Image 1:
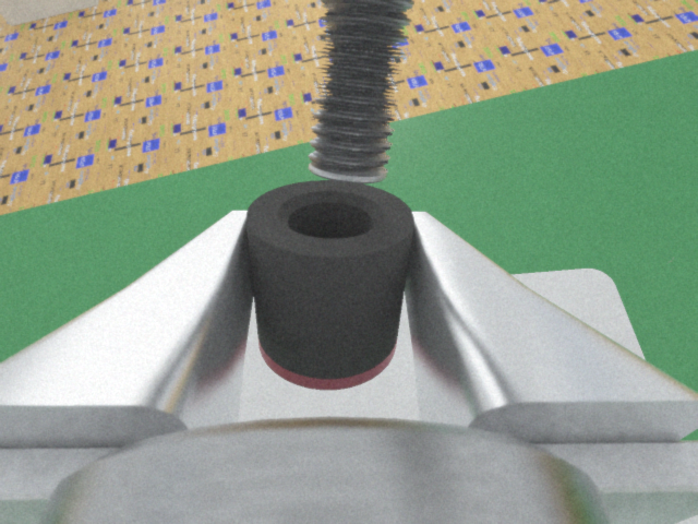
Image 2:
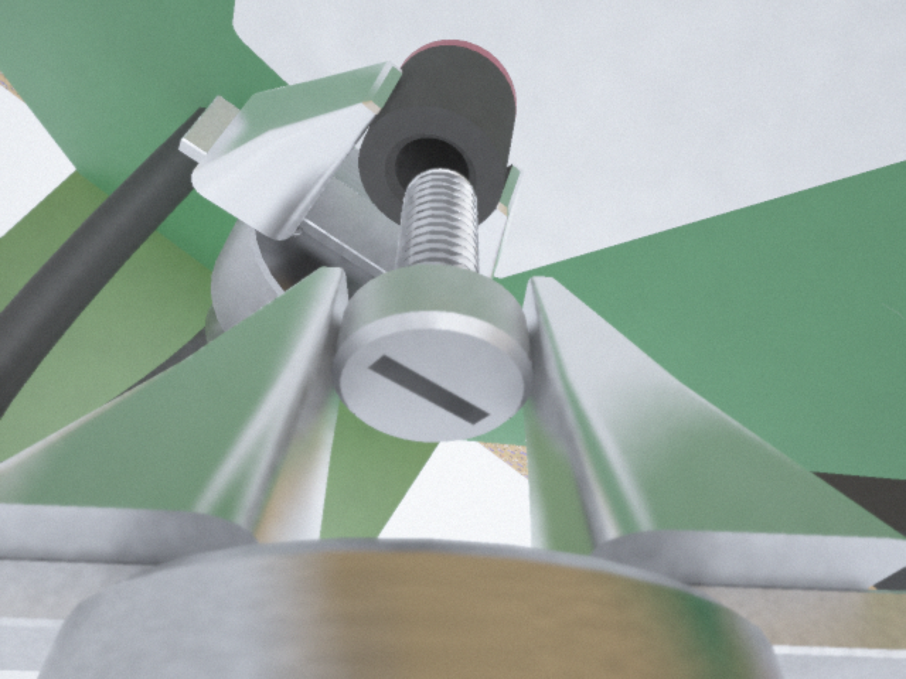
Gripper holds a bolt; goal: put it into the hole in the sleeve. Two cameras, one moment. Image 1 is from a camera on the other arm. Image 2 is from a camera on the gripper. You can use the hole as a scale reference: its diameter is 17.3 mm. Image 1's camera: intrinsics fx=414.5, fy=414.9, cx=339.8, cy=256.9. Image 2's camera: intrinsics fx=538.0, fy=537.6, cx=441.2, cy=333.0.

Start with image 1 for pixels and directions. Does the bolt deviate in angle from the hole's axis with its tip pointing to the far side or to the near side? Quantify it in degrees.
Near side, 9 degrees
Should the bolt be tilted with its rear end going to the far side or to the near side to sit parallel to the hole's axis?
Near side
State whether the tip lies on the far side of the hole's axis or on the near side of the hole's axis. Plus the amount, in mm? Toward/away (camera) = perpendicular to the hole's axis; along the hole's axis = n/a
Far side, 2 mm
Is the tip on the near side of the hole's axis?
No
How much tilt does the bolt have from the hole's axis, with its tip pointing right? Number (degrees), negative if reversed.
-4
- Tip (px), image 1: (347, 173)
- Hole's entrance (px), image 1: (330, 212)
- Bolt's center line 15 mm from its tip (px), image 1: (356, 91)
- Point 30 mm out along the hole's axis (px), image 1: (334, 45)
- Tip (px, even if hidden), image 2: (440, 199)
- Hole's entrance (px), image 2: (430, 177)
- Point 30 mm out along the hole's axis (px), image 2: (400, 266)
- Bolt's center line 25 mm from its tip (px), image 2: (437, 273)
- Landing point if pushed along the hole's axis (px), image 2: (446, 179)
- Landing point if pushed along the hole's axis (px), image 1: (345, 208)
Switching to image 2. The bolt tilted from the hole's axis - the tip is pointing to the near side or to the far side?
Far side
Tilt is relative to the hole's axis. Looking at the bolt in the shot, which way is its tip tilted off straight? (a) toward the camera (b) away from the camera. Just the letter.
b
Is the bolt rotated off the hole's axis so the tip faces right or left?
Left
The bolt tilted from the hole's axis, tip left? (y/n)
Yes
